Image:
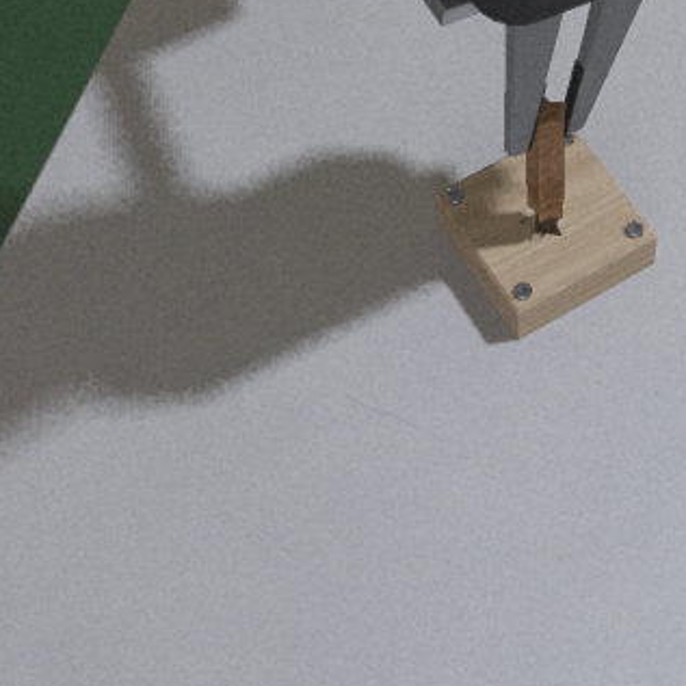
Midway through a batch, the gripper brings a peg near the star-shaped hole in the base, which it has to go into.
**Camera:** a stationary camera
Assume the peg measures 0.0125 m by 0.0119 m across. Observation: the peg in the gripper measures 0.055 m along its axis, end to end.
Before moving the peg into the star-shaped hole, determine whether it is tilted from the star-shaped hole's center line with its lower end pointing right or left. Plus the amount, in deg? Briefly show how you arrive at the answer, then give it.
Lower end at (547, 207)
50 mm back along its center line: (546, 120)
If it were straight, that would be at (546, 120)
The difference has a component of 0.0 px left
At about 3.4 px/mm, that's 0.0 / 3.4 = 0.0 mm
Its top leans asin(0.0 / 50) = 0° that way
=> 0 degrees
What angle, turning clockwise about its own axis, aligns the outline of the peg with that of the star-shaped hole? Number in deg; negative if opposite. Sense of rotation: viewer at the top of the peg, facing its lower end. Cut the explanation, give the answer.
0
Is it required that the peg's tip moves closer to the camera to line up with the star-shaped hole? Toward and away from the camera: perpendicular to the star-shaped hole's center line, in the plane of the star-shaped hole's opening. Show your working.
Lower end at (547, 207), star-shaped hole at (542, 222)
Gap along the axis ≈ 11.6 mm
Pushed straight in, it lands at (547, 225)
Its miss has a component of 3.9 px closer to the camera
Scale that way ≈ 2.6 px/mm
Offset = 3.9 / 2.6 = 1.5 mm
=> No
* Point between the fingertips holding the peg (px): (543, 140)
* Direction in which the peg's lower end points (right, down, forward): [-0.04, 0.44, 0.90]
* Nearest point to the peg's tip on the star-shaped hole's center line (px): (542, 204)
